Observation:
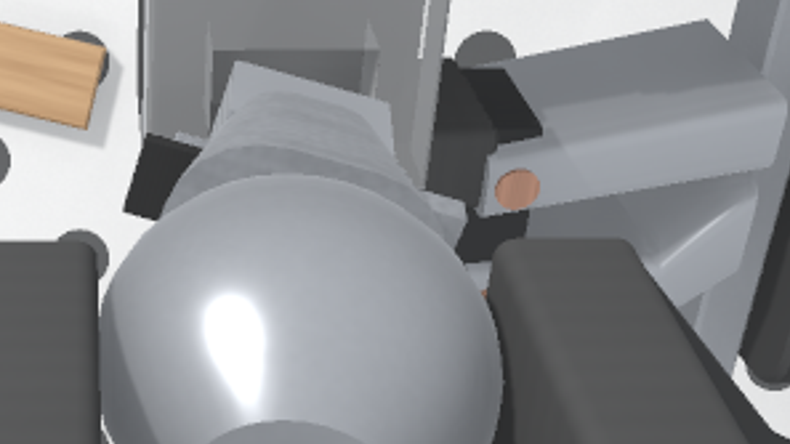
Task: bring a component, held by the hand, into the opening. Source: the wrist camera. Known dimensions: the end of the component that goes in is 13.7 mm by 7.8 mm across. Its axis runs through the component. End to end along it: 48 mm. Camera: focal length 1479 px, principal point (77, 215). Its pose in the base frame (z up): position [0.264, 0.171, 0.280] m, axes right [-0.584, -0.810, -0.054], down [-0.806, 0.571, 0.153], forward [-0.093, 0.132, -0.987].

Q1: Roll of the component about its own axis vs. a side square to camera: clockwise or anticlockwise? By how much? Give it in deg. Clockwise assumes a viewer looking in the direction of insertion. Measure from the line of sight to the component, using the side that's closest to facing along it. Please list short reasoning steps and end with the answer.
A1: Across its tip, its midline runs from (226, 97) to (369, 137)
Square to the camera, that would run from (223, 117) to (374, 117)
So it's rolled about 17° clockwise
Final answer: clockwise, 17 degrees
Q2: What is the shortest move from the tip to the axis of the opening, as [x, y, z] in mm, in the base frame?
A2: [-0.3, 0.0, -0.1]
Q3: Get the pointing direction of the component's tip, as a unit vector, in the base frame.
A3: [0.27, -0.30, -0.92]
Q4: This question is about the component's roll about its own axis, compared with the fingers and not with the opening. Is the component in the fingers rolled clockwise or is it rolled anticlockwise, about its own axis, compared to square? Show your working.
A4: Across its tip, its midline runs from (226, 97) to (369, 137)
Square in the fingers, that would run from (223, 113) to (373, 121)
So it's rolled about 14° clockwise
Final answer: clockwise
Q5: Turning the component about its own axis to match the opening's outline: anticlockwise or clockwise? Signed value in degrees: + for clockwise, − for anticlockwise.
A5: -14
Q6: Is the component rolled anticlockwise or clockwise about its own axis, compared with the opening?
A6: clockwise
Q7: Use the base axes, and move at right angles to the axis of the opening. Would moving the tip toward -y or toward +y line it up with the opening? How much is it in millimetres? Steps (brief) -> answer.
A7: Move to the right ≈ 0.1 mm, along [-0.33, -0.94, 0.07]
Move away from the viewer ≈ 0.3 mm, along [-0.88, 0.28, -0.39]
y: 0.1 × -0.94 + 0.3 × 0.28 = 0.0 mm
Final answer: 0.0 mm
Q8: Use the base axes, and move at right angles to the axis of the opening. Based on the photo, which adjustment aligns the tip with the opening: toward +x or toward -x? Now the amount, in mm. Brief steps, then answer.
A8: Move to the right ≈ 0.1 mm, along [-0.33, -0.94, 0.07]
Move away from the viewer ≈ 0.3 mm, along [-0.88, 0.28, -0.39]
x: 0.1 × -0.33 + 0.3 × -0.88 = -0.3 mm
Final answer: -x, 0.3 mm
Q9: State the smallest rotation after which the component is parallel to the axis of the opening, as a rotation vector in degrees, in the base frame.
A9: [6, -4, 3]
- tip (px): (298, 117)
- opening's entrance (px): (293, 94)
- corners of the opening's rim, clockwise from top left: (213, 50), (380, 49), (370, 137), (209, 138)
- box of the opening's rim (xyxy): [209, 49, 380, 138]
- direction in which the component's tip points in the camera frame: [0.13, -0.52, 0.84]
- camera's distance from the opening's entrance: 13.5 cm
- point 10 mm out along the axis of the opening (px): (307, 148)
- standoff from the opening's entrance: 4.9 mm
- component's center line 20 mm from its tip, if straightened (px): (331, 241)
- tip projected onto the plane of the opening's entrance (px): (291, 92)
